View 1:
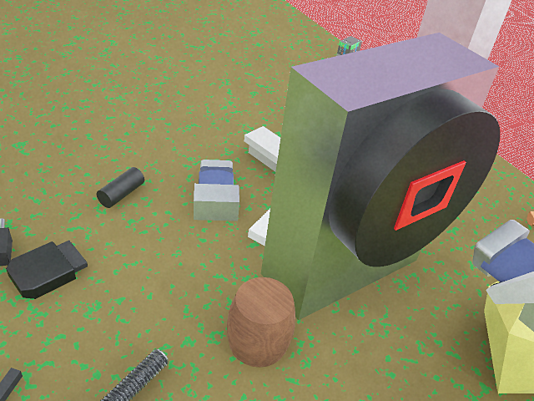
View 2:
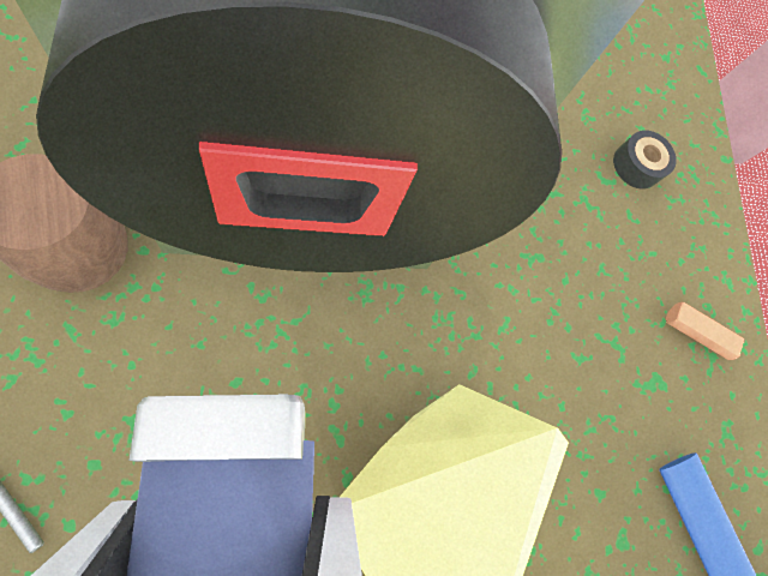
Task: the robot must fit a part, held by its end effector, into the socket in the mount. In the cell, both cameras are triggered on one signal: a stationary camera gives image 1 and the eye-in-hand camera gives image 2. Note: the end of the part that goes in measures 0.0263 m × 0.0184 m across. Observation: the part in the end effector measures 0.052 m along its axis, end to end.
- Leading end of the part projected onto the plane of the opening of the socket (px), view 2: (252, 170)
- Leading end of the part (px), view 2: (233, 403)
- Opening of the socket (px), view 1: (431, 196)
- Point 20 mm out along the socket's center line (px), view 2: (303, 286)
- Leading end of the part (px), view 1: (490, 242)
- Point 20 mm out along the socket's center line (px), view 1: (458, 219)
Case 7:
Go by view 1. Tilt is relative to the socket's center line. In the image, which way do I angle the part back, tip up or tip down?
Tip up
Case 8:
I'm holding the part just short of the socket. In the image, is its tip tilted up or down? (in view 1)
Down
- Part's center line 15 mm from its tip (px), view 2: (225, 497)
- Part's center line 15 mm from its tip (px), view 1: (516, 262)
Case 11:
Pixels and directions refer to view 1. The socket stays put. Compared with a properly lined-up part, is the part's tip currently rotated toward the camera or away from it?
The tip is rotated 2.2° away from the camera.
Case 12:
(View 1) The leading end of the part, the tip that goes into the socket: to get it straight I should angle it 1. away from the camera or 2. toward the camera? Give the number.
2
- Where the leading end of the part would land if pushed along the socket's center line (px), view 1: (422, 187)
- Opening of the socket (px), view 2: (307, 200)
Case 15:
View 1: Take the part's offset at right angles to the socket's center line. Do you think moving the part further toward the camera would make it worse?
Yes
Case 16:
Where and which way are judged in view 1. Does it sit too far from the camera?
No.
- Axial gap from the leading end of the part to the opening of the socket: 45 mm
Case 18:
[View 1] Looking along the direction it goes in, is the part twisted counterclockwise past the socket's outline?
Yes.
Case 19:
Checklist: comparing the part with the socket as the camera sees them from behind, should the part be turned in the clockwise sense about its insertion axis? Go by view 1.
Yes
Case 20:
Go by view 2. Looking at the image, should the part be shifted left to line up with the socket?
No
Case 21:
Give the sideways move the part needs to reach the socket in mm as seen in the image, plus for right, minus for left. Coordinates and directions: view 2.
+12 mm
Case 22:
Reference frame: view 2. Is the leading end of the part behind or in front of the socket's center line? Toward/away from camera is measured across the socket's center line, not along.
In front
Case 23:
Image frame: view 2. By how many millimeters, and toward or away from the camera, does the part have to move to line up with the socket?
11 mm away from the camera.
